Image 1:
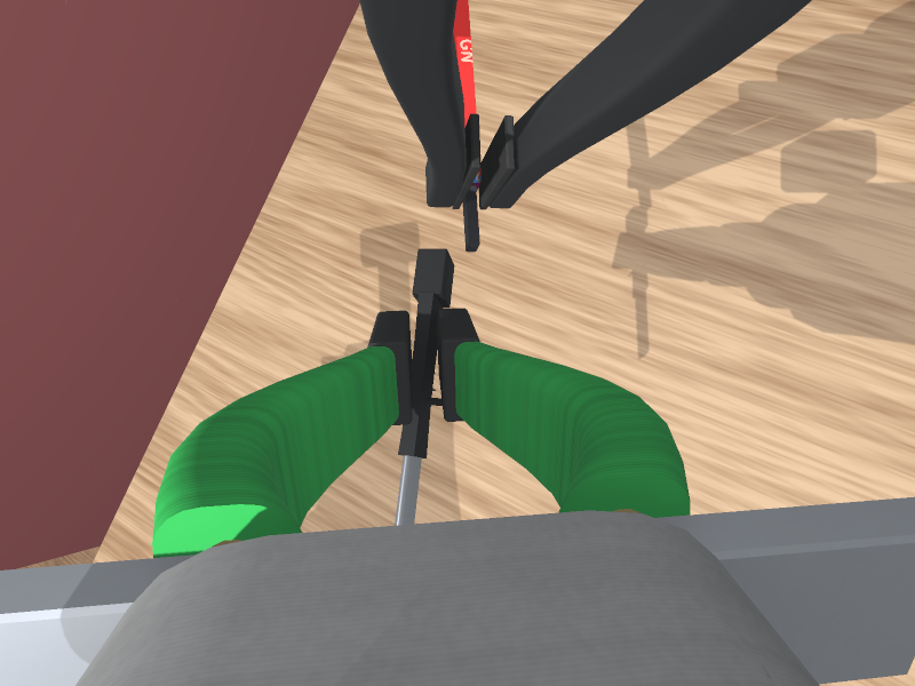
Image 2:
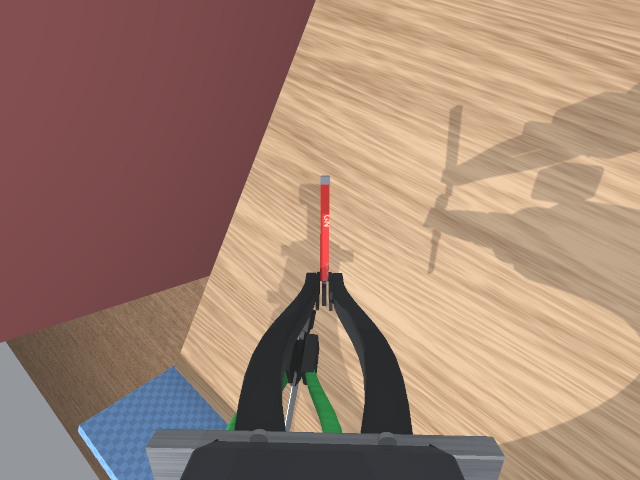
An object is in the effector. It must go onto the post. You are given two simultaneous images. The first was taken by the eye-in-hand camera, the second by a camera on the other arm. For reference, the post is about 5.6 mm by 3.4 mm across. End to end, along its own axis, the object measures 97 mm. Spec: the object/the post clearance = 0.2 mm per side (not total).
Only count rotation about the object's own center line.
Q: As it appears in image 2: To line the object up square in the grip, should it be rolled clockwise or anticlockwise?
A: anticlockwise
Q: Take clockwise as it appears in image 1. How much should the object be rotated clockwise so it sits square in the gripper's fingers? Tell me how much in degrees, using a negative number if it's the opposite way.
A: 14
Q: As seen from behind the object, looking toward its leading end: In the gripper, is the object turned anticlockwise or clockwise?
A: anticlockwise
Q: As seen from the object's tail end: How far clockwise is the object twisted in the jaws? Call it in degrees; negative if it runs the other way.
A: -14
